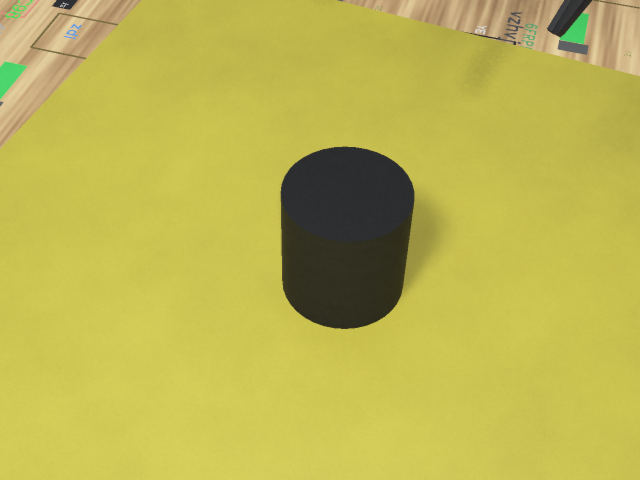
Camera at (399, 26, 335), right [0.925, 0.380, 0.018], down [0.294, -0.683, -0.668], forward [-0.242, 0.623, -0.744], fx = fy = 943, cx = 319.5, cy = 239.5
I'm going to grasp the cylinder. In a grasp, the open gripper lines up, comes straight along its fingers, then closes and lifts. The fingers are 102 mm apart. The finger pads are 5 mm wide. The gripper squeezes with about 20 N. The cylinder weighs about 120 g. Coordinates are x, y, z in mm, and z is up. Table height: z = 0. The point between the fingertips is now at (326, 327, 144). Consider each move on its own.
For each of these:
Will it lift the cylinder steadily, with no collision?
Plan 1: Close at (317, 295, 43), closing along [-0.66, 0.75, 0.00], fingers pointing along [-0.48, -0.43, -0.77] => Yes
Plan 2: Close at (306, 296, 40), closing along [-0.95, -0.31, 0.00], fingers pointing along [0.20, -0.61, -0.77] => Yes
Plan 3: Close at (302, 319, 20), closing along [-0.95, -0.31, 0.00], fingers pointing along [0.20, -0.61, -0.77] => No
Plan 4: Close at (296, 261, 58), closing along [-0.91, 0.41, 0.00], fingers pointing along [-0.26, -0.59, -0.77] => No
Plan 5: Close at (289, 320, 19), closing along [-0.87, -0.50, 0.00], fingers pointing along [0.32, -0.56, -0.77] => No
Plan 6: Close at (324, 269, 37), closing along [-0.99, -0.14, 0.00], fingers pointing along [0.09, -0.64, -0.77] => Yes
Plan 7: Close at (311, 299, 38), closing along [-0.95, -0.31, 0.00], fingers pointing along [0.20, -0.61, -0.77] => Yes
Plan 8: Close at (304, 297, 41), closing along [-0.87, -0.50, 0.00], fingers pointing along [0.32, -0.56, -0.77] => Yes
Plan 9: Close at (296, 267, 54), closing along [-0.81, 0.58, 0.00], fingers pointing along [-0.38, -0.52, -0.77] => No
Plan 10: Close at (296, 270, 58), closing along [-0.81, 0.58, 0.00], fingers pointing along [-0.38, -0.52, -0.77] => No
